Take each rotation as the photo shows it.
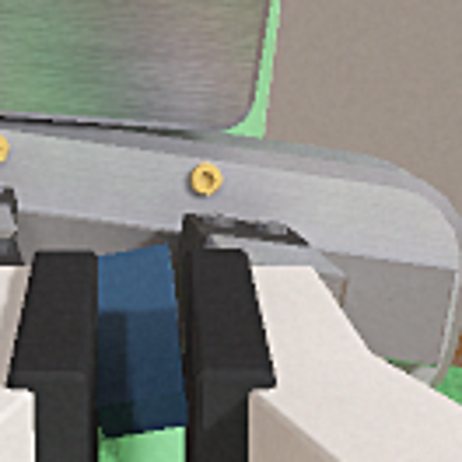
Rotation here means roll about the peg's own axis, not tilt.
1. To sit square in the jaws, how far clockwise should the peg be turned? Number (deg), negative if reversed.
+10
